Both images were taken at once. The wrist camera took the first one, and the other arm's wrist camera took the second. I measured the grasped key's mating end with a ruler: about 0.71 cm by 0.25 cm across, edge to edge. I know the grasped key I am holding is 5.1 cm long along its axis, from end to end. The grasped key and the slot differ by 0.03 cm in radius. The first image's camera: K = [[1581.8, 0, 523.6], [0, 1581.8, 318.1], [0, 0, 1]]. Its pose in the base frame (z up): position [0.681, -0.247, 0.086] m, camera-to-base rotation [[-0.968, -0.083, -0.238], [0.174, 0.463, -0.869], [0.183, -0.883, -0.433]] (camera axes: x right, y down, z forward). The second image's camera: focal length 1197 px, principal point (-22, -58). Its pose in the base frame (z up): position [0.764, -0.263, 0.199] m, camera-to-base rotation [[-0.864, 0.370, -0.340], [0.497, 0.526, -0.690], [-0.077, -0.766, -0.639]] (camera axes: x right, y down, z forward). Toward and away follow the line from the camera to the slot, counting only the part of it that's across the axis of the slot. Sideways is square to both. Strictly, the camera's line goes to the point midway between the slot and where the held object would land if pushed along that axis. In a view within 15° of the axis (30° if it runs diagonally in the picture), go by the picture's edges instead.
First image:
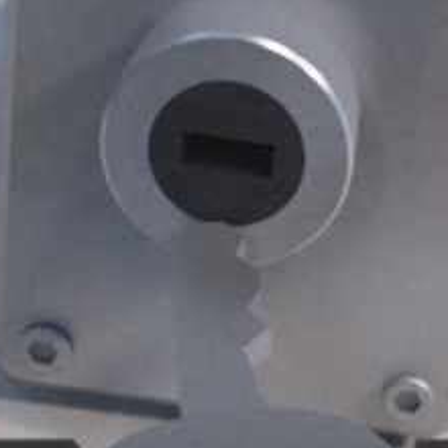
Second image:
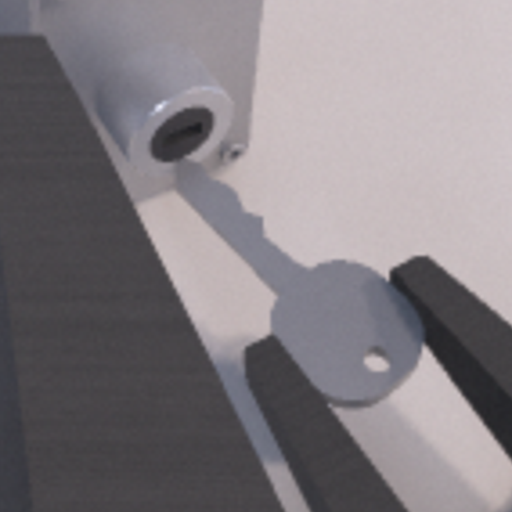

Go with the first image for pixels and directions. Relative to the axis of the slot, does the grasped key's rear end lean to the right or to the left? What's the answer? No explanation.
Right

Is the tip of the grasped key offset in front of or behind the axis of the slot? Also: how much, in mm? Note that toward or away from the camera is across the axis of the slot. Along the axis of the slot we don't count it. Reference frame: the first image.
Behind, 7.3 mm

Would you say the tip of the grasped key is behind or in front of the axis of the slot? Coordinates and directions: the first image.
Behind

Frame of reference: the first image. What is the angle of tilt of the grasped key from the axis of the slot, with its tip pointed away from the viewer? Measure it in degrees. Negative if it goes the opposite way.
-1

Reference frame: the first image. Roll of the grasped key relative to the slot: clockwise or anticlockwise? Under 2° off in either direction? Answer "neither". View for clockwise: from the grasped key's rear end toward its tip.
Anticlockwise

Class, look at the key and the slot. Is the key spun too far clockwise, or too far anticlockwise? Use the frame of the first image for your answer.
anticlockwise
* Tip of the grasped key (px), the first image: (211, 235)
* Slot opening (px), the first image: (227, 155)
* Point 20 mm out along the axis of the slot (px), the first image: (194, 253)
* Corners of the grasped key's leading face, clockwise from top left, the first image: (197, 223), (222, 221), (224, 247), (199, 248)
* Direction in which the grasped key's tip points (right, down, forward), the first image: [-0.22, -0.52, 0.83]
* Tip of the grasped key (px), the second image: (179, 164)
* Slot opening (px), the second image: (182, 134)
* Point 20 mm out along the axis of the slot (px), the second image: (244, 218)
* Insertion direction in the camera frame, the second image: [-0.38, -0.57, 0.73]
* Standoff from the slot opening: 0.4 mm
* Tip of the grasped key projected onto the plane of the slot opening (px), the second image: (178, 162)
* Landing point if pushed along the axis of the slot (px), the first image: (211, 233)
